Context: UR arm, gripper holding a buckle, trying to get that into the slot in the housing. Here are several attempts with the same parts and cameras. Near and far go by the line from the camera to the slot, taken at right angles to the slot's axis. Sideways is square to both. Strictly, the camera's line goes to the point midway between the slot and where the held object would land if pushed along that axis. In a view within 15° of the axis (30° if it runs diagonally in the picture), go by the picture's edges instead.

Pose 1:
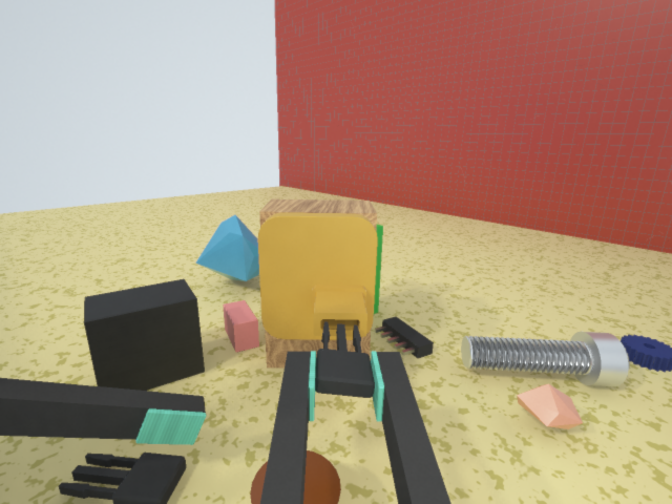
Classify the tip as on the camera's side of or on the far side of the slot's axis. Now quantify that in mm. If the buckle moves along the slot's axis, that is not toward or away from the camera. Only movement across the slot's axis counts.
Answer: 0.1 mm to the far side

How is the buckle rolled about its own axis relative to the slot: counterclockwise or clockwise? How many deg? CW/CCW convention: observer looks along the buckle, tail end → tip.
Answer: 7 degrees clockwise

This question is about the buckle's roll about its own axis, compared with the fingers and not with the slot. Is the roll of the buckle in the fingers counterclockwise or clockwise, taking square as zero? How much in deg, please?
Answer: 7 degrees clockwise

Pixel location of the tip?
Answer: [340, 327]

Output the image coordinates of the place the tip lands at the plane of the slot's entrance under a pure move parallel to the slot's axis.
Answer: [340, 324]

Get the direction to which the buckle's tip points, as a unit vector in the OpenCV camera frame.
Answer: [-0.01, -0.30, 0.95]

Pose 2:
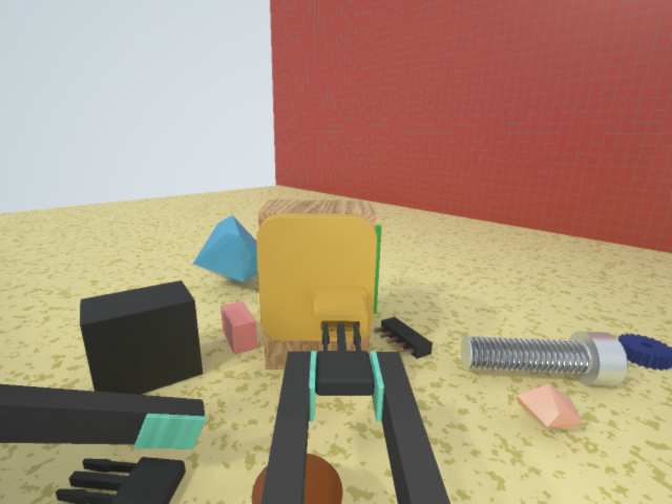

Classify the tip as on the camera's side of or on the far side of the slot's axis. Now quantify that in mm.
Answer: 0.0 mm

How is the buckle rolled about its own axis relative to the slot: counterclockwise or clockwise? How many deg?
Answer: 0 degrees

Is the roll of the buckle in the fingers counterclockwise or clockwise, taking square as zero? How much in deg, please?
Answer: 0 degrees

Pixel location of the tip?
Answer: [340, 327]

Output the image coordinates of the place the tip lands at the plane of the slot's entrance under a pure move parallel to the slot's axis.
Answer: [340, 326]

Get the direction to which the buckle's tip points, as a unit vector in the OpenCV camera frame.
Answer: [-0.01, -0.30, 0.95]

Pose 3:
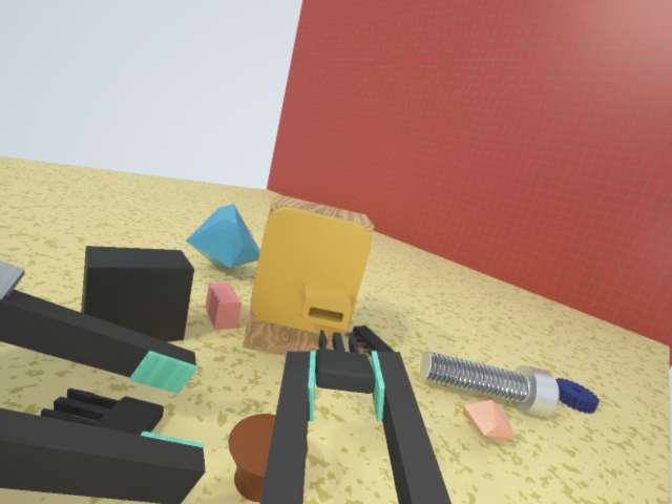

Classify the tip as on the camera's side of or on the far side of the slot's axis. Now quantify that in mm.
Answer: 1.1 mm to the far side

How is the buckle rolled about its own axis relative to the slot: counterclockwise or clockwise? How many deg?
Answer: 4 degrees counterclockwise

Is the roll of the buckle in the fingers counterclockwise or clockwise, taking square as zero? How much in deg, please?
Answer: 9 degrees clockwise

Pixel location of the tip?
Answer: [336, 336]

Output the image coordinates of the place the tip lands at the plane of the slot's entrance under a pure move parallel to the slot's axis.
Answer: [334, 316]

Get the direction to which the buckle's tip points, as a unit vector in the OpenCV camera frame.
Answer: [-0.07, -0.15, 0.99]

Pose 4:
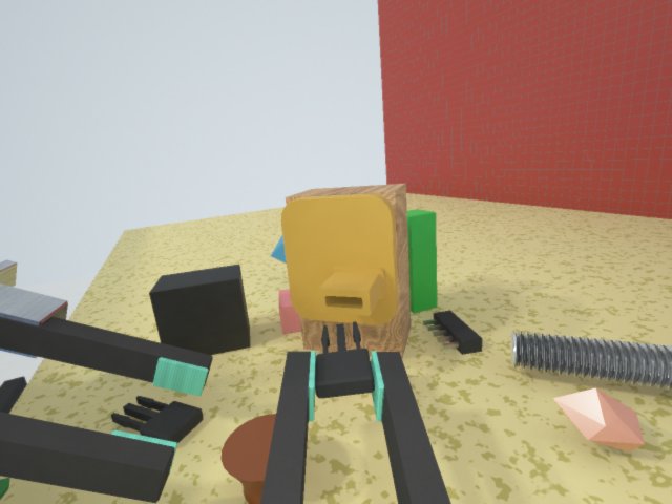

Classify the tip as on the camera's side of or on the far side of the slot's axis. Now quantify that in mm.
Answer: 9.4 mm to the far side

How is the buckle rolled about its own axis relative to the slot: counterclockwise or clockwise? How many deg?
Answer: 2 degrees counterclockwise

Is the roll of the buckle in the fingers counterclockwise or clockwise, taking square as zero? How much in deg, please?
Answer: 9 degrees counterclockwise

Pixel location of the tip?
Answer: [340, 327]

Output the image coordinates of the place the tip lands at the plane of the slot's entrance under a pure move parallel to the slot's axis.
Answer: [343, 322]

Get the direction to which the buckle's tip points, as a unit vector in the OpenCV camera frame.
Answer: [-0.01, -0.30, 0.95]
